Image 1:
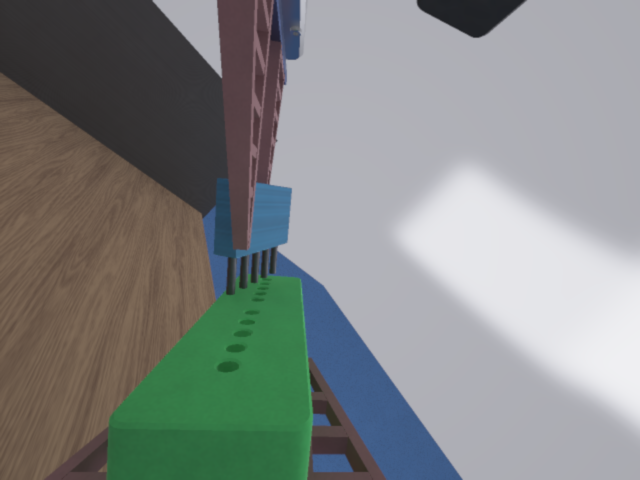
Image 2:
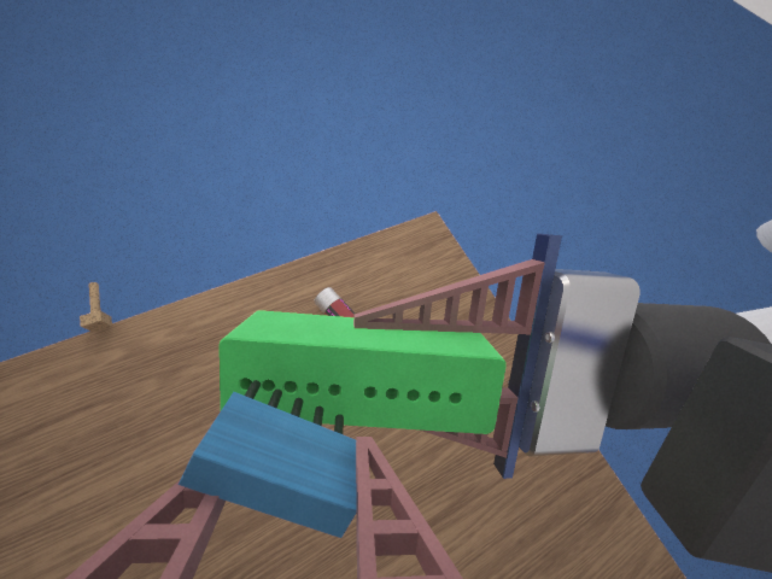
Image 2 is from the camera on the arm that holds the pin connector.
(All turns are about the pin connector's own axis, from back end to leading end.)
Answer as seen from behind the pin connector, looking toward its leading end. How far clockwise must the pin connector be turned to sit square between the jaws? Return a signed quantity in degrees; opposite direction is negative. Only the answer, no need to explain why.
-23

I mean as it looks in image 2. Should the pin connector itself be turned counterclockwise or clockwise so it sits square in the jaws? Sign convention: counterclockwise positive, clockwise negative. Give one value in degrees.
23
